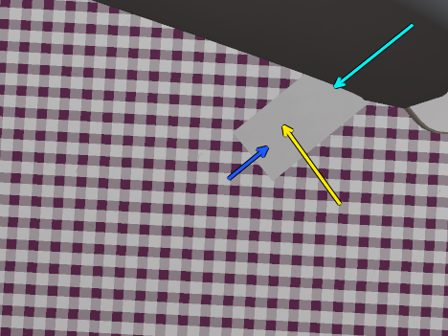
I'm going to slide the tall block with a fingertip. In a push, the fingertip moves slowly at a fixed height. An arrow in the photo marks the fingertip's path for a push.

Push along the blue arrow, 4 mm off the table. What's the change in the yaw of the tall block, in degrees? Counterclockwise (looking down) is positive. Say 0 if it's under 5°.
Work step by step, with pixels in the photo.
The push goes from [229, 178] to [266, 148].
In the photo, it goes mostly right.
The center of mass is at [303, 116].
The push's line passes through the center of mass.
Pushing right, through the center of mass, slides it with almost no turn.
Answer: 0
